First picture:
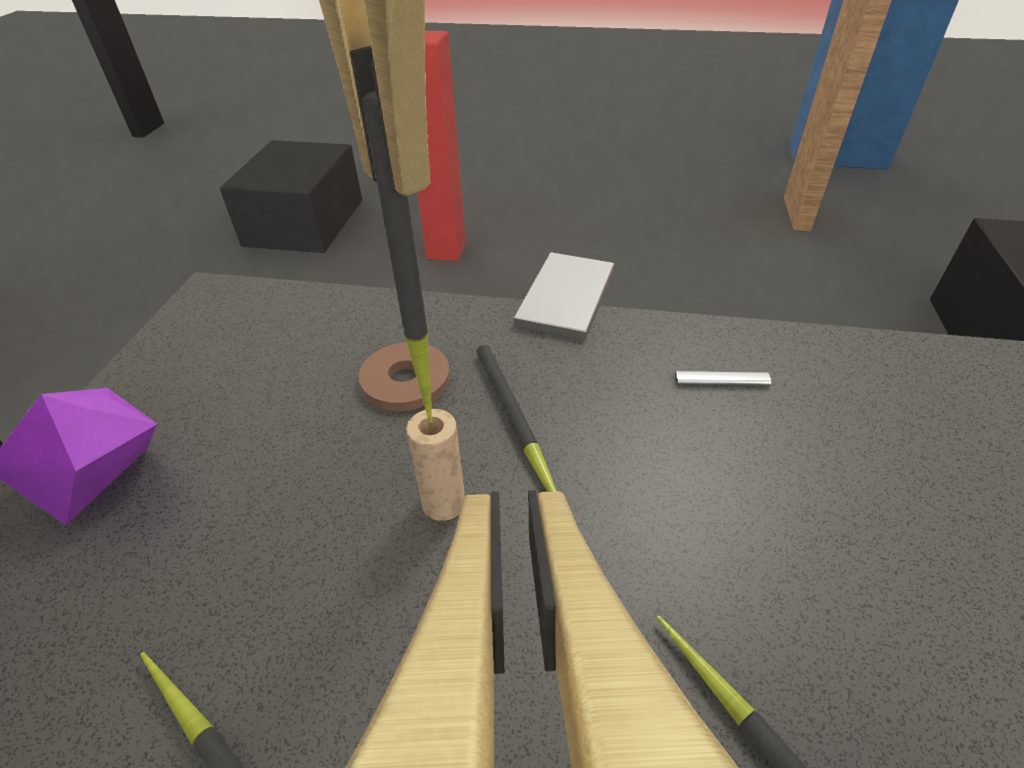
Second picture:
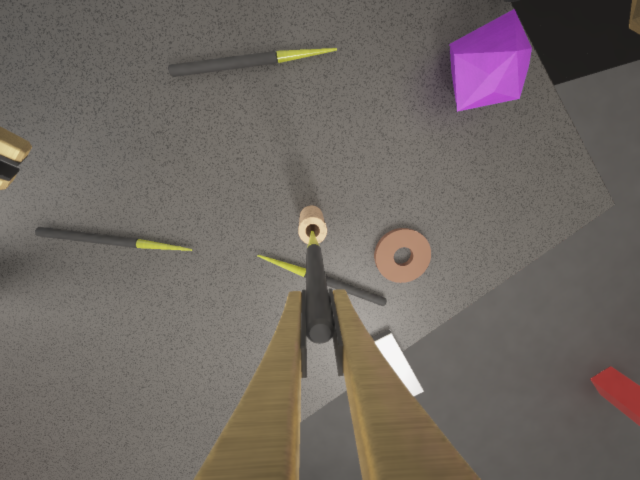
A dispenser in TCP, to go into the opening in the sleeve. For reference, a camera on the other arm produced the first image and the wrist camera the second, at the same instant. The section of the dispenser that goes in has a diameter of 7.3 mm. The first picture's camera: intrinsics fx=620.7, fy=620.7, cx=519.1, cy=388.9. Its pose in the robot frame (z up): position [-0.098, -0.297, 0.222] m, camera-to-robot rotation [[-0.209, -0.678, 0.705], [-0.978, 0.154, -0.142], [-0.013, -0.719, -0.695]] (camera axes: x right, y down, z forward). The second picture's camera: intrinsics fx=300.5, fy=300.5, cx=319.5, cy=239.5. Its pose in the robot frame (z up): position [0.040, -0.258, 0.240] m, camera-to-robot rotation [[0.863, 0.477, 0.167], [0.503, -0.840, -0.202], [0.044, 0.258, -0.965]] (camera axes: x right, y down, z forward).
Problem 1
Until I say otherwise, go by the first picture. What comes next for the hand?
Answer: It's lined up and straight, so push it straight in.
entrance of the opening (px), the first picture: (431, 425)
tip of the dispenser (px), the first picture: (430, 420)
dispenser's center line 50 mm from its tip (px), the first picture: (412, 314)
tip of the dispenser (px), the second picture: (312, 231)
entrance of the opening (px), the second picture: (312, 230)
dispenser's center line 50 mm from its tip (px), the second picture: (314, 255)
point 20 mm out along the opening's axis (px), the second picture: (313, 238)
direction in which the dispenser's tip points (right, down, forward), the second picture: [-0.04, -0.26, 0.97]
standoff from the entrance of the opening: 3.1 mm
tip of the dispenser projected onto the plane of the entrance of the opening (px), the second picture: (312, 230)
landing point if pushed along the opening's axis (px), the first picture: (431, 426)
